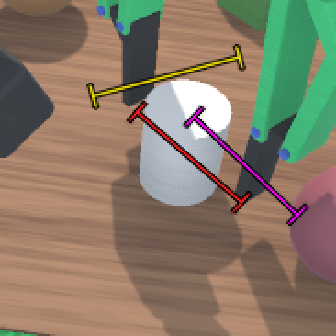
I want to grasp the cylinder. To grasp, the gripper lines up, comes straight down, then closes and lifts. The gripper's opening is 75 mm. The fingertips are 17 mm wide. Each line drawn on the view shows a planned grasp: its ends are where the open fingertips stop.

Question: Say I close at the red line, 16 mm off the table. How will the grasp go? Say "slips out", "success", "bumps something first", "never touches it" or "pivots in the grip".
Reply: success
